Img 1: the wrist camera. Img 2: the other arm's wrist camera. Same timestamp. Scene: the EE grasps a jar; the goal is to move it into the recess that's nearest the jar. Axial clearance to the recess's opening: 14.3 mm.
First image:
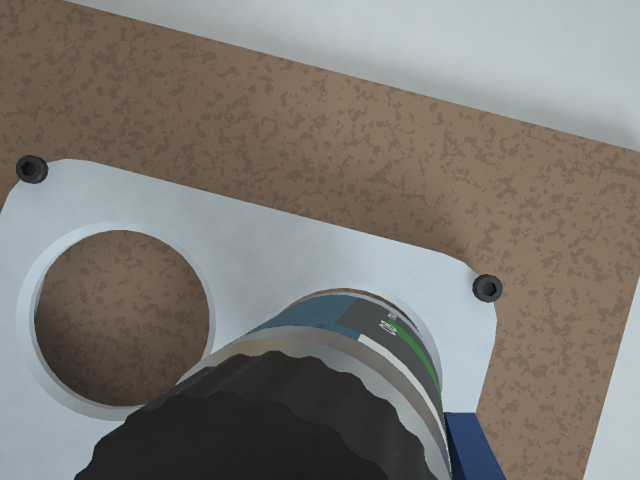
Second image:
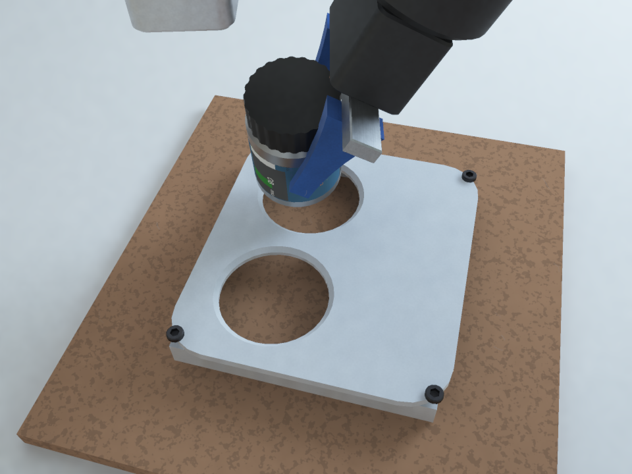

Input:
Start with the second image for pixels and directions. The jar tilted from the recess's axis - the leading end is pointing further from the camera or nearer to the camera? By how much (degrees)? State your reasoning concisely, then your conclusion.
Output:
If it were straight, the jar would be seen about 46° from end-on
It's seen about 32° from end-on
Its rear end leans 46 - 32 = 14° nearer to the camera, so its leading end points further from the camera
So: 14° further
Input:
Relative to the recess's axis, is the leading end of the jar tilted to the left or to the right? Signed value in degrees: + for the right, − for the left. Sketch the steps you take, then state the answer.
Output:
Leading end at (298, 171)
50 mm back along its center line: (292, 99)
If it were straight, that would be at (293, 77)
The difference has a component of 1.5 px to the left
At about 2.66 px/mm, that's 1.5 / 2.66 = 0.6 mm
Its rear end leans asin(0.6 / 50) = 1° that way, so its leading end points to the right
So: 1
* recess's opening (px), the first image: (342, 380)
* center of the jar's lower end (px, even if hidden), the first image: (345, 380)
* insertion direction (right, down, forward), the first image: [0.00, -0.02, 1.00]
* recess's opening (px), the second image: (310, 193)
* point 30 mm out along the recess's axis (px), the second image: (309, 144)
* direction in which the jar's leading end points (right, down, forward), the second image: [0.02, 0.44, 0.90]
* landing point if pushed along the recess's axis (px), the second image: (299, 194)
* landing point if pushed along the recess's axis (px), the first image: (341, 359)
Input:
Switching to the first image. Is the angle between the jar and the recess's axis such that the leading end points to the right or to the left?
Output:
right
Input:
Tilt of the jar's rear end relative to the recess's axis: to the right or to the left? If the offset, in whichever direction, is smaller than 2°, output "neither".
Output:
left
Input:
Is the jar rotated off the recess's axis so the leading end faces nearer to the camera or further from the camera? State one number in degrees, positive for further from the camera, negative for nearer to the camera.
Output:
2
